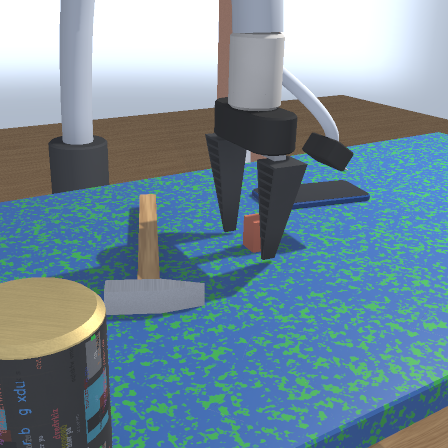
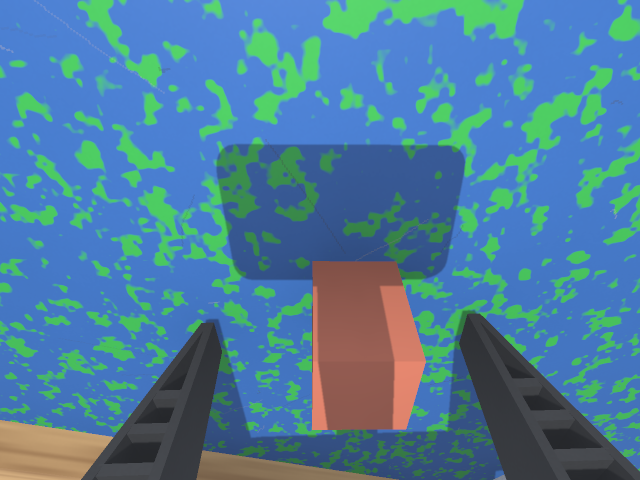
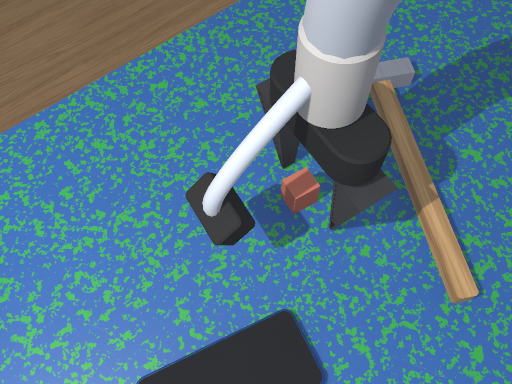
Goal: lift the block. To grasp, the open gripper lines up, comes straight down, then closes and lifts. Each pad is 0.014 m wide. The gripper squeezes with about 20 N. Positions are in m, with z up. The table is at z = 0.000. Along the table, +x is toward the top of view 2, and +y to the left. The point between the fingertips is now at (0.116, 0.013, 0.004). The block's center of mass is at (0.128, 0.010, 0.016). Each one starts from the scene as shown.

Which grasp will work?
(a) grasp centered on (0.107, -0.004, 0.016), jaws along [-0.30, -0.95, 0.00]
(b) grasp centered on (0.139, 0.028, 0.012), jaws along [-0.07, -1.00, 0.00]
(b)

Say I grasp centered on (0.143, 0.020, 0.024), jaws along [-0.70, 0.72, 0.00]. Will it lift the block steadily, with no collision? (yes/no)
no

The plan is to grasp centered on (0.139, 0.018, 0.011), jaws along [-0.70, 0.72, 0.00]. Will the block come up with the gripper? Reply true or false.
false

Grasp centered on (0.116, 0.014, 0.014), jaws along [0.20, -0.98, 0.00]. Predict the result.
It's held firmly, and lifts cleanly.

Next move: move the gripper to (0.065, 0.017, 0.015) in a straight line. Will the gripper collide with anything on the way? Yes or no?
No

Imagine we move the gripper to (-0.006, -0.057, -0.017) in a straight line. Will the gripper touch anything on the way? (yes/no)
yes

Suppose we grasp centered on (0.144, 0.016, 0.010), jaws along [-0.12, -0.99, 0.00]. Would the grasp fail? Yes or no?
No

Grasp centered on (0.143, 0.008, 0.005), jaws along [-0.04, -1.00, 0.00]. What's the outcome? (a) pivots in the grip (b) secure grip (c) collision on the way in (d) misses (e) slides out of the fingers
b

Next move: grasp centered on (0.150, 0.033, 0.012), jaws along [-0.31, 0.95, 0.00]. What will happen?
The fingers miss it, and close on air.

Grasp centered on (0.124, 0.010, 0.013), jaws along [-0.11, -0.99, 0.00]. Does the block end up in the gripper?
Yes.

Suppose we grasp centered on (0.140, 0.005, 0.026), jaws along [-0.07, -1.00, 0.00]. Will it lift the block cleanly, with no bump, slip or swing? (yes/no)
yes

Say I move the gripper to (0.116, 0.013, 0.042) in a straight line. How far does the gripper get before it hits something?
All the way
